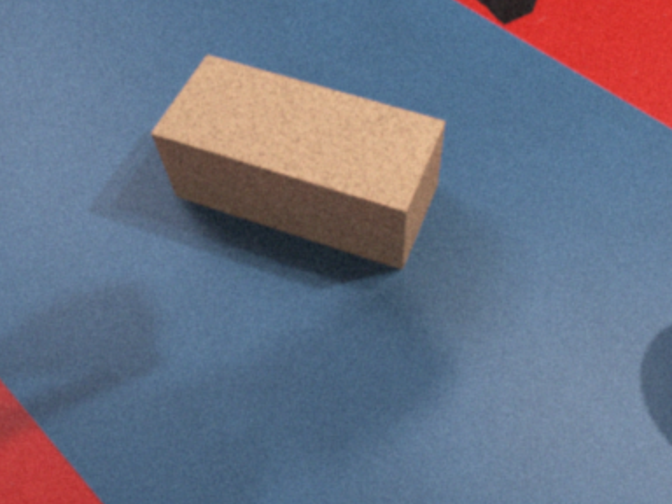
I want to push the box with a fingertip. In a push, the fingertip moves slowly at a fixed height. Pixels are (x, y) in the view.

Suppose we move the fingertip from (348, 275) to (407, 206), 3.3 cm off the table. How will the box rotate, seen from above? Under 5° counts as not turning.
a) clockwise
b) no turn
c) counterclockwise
c
